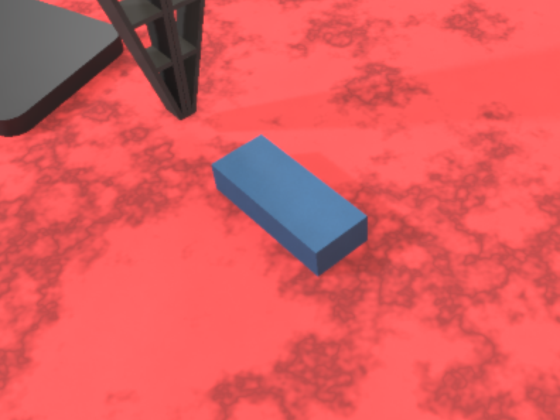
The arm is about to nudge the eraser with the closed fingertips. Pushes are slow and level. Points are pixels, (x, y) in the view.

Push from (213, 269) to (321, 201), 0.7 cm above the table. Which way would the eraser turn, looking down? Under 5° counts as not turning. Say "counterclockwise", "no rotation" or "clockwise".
counterclockwise
